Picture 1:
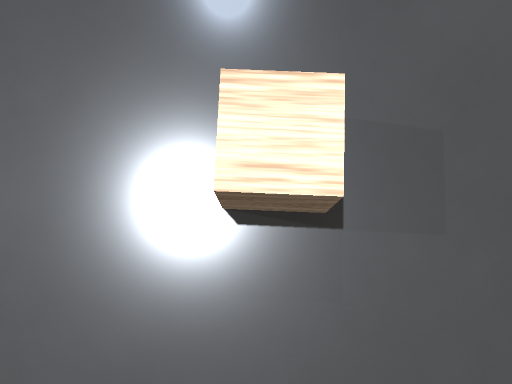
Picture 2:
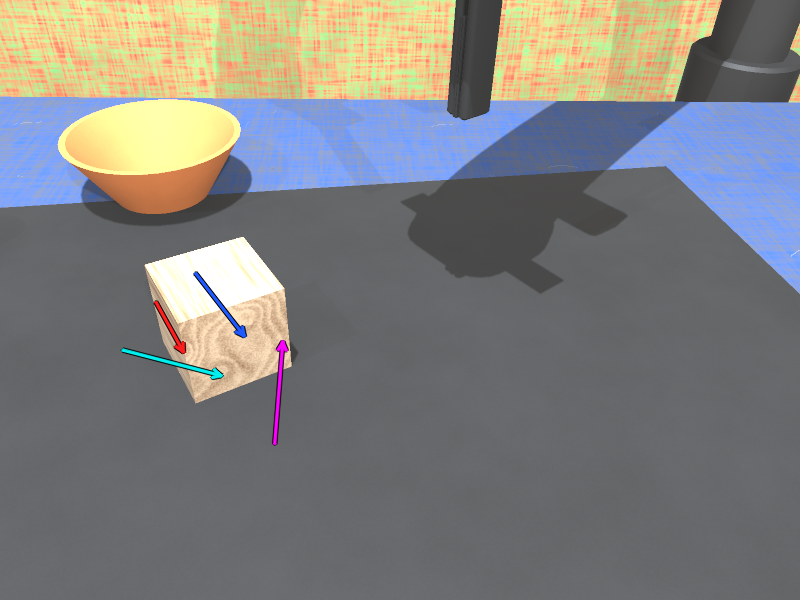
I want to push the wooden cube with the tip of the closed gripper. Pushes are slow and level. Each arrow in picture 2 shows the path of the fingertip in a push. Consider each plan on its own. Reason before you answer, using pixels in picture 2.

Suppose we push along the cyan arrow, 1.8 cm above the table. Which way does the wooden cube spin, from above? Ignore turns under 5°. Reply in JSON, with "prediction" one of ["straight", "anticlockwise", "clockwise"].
Center of mass: [220, 317]
Path: [123, 350] to [221, 375]
Looking along the push, its line passes 2.8 cm right of the center of mass.
Pushing on the right turns it counterclockwise.
Answer: {"prediction": "anticlockwise"}

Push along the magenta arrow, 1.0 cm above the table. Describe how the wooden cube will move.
Center of mass: [220, 317]
Path: [274, 443] to [282, 342]
Looking along the push, its line passes 2.5 cm right of the center of mass.
Pushing on the right turns it counterclockwise.
Answer: It slides, and turns counterclockwise by about 20° (seen from above).

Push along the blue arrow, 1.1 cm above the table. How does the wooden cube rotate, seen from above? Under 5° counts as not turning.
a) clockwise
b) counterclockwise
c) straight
Center of mass: [220, 317]
Path: [195, 273] to [244, 335]
Looking along the push, its line passes 0.7 cm left of the center of mass.
Pushing on the left turns it clockwise.
Answer: a
